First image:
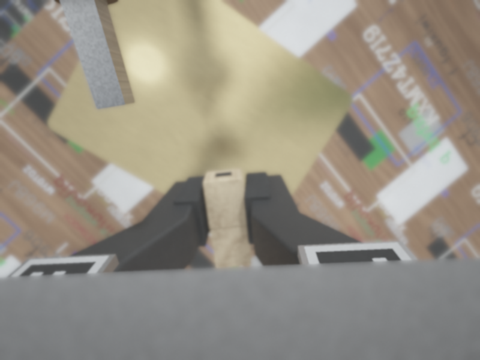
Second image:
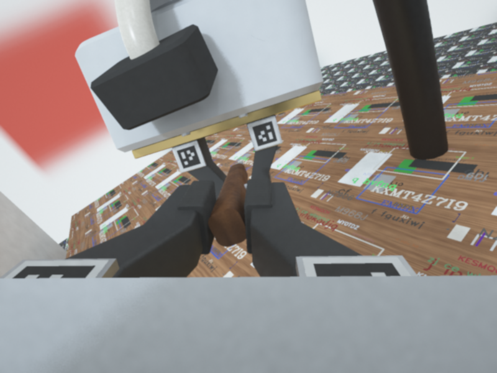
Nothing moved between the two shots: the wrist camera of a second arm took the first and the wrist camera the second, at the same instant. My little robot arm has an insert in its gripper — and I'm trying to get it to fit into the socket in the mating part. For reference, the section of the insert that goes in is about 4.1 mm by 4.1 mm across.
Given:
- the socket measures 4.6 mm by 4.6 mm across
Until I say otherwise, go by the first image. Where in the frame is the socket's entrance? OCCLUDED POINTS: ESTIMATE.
(223, 174)

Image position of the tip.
(117, 106)

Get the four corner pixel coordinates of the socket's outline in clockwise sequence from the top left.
(216, 173), (231, 171), (231, 175), (215, 177)

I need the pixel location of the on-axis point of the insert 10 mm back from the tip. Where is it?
(93, 28)

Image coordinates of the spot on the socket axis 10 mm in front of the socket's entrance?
(219, 140)

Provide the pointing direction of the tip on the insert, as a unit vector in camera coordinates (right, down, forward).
[0.15, 0.93, 0.35]

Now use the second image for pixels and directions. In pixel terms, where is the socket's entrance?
(246, 208)

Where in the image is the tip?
(240, 165)

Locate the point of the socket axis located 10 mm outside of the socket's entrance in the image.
(245, 216)

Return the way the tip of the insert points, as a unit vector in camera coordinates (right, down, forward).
[0.02, -0.32, 0.95]

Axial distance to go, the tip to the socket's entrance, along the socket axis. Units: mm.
21 mm

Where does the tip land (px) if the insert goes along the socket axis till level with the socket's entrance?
(242, 154)

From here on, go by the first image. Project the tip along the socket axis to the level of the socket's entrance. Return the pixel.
(146, 234)

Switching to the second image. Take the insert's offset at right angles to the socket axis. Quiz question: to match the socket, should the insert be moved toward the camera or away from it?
Away from it

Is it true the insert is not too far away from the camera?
Yes

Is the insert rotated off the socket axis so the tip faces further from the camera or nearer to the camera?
Further

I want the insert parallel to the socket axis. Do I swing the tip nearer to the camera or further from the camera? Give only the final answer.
Nearer

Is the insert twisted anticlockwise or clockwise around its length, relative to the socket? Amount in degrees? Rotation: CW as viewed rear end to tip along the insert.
Unclear from this view: probably between 26° clockwise and 3° anticlockwise. A closer look or another angle would help.

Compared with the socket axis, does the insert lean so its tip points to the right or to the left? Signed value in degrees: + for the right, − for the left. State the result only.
-1

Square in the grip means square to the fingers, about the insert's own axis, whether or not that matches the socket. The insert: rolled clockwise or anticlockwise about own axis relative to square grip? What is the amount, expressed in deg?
Hard to tell from this view: probably between 7° anticlockwise and 36° anticlockwise. I'd look again from closer, or from another side.

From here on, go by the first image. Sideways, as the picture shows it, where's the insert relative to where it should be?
Too far left

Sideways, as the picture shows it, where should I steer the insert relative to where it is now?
Further right
